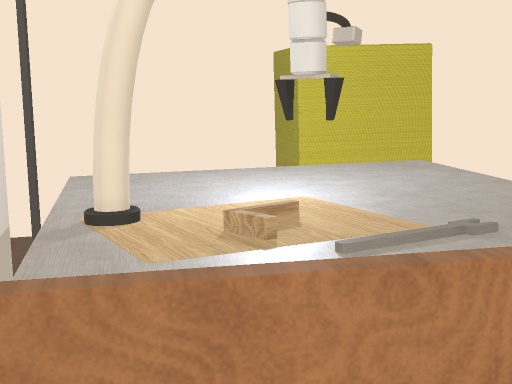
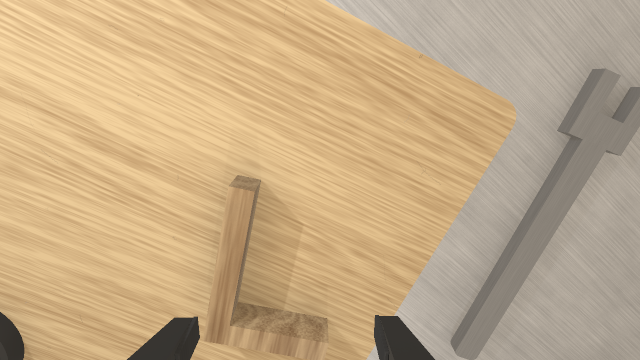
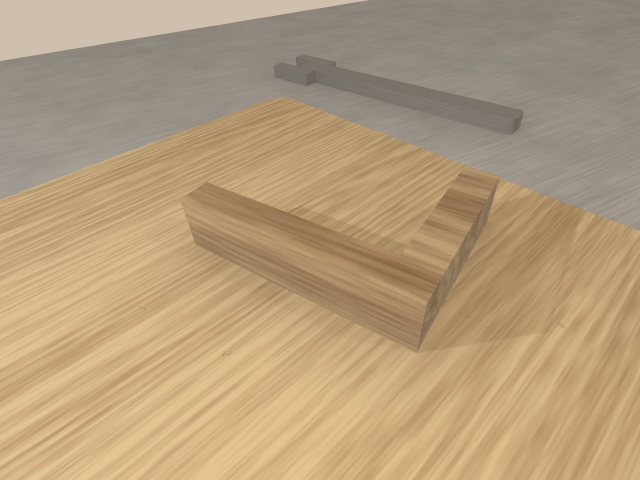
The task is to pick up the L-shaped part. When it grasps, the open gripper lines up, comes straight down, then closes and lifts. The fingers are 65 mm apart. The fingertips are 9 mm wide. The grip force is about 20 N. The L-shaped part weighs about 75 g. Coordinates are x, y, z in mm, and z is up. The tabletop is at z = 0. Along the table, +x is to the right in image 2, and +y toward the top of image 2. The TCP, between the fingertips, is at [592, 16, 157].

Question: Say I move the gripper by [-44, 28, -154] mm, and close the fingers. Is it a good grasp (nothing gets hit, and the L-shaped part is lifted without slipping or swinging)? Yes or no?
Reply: No
